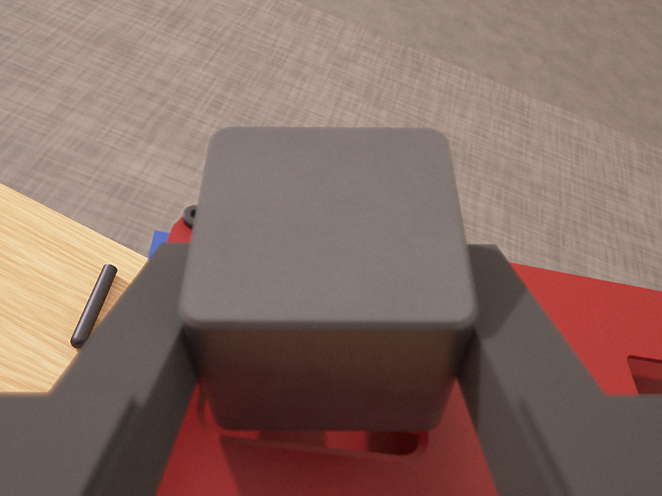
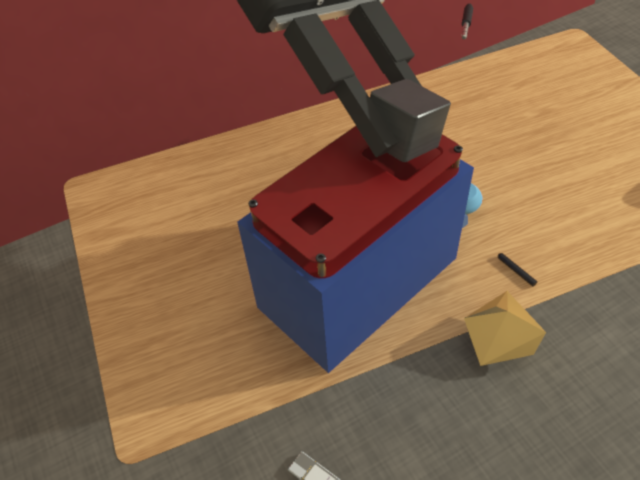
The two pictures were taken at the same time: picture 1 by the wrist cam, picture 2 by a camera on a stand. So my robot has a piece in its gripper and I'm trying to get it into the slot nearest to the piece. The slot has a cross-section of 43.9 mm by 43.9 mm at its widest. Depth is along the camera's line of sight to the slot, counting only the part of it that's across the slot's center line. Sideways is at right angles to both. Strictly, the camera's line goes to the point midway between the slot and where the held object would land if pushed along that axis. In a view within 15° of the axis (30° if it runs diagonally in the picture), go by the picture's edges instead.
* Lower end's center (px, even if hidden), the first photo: (328, 332)
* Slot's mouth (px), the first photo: (318, 345)
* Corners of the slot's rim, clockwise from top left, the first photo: (227, 249), (406, 281), (423, 456), (202, 431)
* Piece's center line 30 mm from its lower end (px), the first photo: (328, 236)
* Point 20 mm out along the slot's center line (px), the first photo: (345, 292)
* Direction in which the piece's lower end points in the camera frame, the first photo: [-0.01, 0.64, 0.77]
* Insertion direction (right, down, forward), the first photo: [-0.28, 0.63, 0.73]
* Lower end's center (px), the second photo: (400, 141)
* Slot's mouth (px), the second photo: (401, 151)
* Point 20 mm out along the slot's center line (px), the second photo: (402, 131)
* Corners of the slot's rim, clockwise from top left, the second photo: (359, 152), (398, 123), (443, 150), (403, 181)
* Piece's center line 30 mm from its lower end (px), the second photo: (409, 104)
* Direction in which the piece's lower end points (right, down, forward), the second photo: [-0.13, 0.76, 0.63]
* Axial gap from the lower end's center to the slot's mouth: 8.6 mm
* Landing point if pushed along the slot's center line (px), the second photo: (399, 150)
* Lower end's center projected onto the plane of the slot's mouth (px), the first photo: (317, 353)
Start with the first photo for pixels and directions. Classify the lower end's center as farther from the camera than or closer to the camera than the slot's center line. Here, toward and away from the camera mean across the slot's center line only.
Closer
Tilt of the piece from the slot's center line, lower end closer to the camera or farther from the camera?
Farther
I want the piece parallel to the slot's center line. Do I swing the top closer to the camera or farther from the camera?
Farther
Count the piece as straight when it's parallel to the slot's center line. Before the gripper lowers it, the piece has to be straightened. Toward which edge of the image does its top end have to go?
Right
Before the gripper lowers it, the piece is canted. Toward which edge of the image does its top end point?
Left
